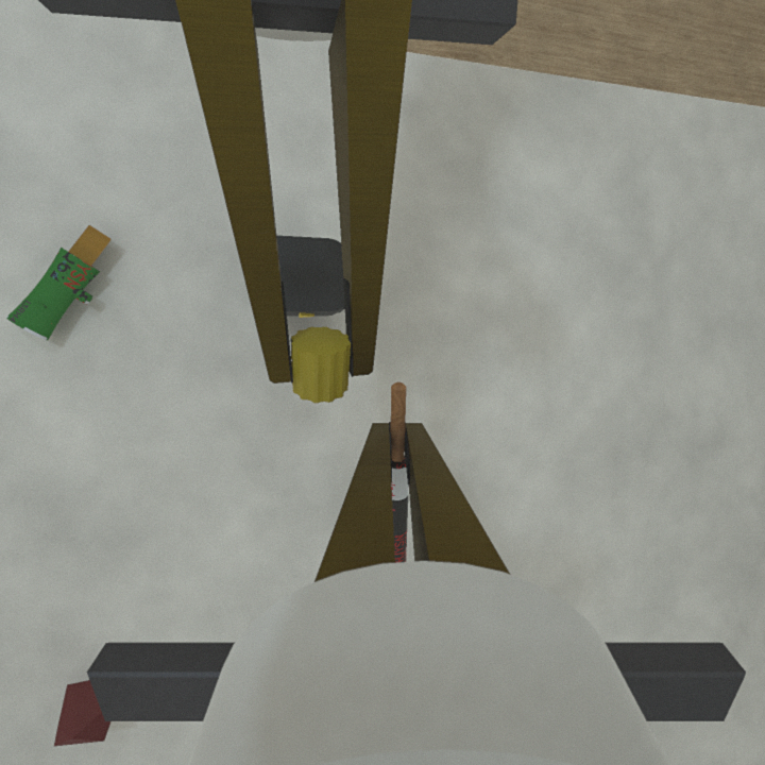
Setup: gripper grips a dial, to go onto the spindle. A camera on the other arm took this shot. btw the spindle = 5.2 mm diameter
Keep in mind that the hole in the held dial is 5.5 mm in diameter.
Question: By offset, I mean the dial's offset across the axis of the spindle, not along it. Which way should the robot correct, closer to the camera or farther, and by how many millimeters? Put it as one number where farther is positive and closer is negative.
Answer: +5.8 mm
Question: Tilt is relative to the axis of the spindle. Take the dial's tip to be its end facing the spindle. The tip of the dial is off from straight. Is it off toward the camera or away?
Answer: away
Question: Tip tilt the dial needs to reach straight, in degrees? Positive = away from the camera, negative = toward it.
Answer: -8°
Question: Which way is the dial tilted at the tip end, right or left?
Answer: Left
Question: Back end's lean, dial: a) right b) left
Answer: a
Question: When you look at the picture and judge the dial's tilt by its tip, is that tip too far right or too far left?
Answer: The tip is too far left.
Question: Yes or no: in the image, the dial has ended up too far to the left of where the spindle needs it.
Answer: Yes
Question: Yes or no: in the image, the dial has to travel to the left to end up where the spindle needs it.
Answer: No
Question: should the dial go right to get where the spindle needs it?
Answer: yes
